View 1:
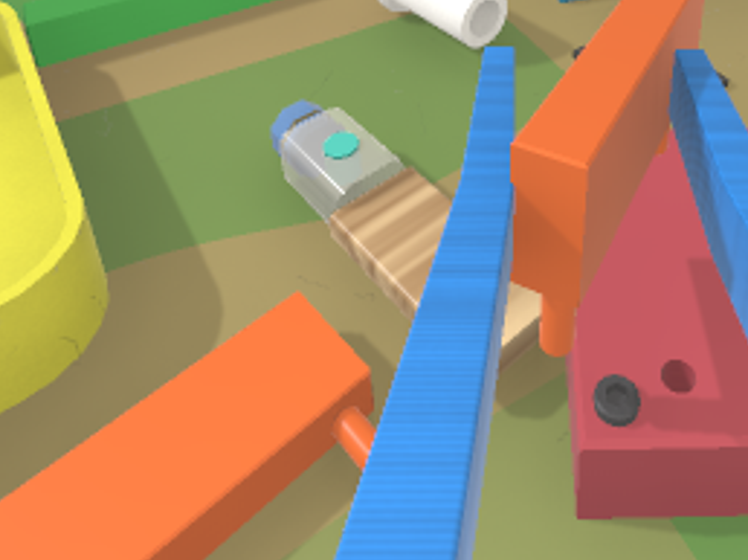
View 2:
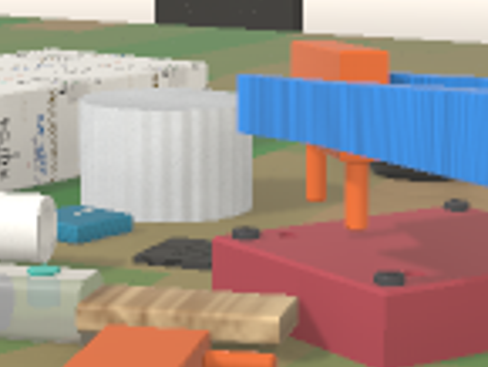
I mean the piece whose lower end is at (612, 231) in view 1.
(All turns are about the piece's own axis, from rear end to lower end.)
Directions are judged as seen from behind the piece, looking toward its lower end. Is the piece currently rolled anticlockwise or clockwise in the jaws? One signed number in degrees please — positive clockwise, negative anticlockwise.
26
